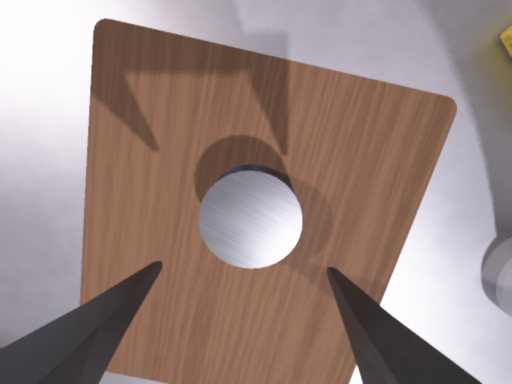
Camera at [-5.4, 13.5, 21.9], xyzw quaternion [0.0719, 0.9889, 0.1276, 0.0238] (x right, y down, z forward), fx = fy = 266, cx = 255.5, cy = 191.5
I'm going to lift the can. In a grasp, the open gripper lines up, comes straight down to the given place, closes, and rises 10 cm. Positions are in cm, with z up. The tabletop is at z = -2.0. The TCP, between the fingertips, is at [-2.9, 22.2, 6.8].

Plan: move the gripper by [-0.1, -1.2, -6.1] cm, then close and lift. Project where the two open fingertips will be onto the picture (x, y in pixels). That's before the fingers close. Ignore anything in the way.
[186, 214] and [310, 217]

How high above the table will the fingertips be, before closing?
2.6 cm

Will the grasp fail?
No.

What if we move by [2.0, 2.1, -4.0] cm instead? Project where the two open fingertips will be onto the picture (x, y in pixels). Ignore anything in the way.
[163, 264] and [292, 269]

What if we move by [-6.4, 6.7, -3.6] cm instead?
[273, 304] and [402, 309]

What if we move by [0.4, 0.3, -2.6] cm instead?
[170, 250] and [313, 255]

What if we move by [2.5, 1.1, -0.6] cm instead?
[133, 279] and [288, 284]

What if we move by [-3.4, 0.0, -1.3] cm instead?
[217, 248] and [372, 253]

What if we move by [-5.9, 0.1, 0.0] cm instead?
[254, 254] and [423, 259]

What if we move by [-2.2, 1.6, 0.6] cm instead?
[198, 287] and [366, 293]
